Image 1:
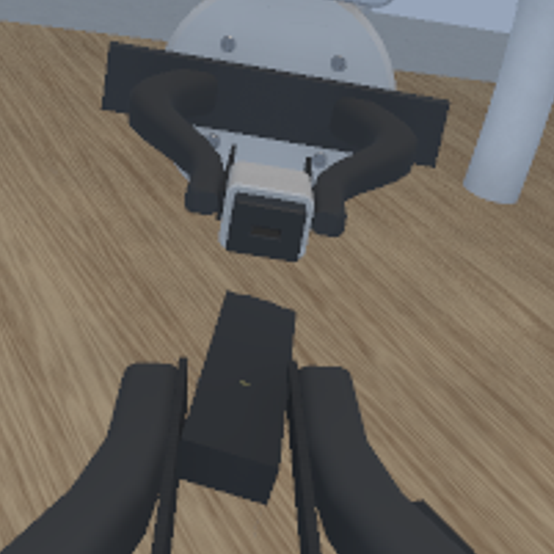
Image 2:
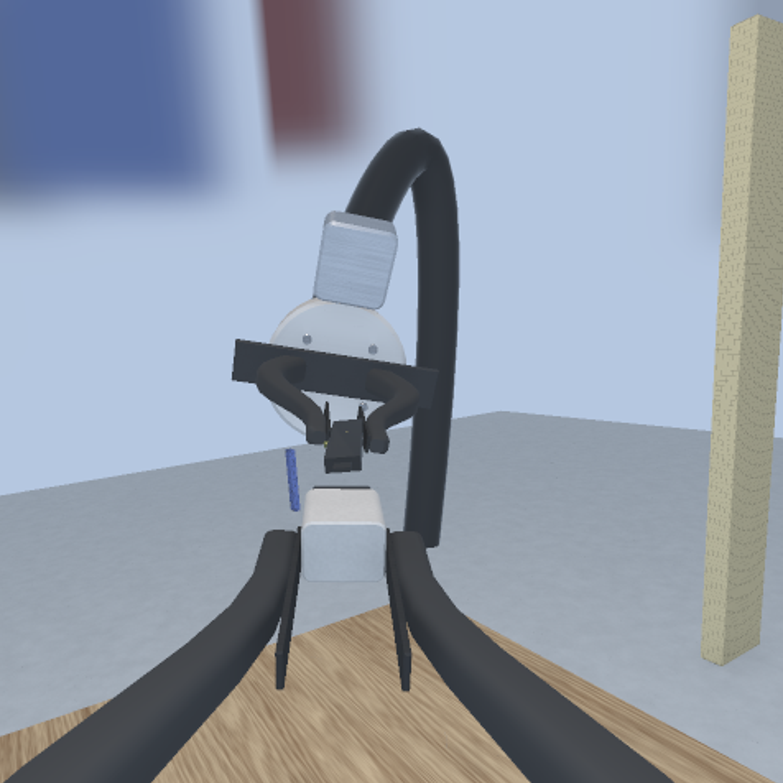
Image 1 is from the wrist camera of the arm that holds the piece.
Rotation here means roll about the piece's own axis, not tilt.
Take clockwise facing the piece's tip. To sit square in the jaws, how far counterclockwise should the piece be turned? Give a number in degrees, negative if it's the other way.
-15
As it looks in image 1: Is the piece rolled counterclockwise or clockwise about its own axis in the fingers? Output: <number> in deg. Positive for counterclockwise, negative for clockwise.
-15
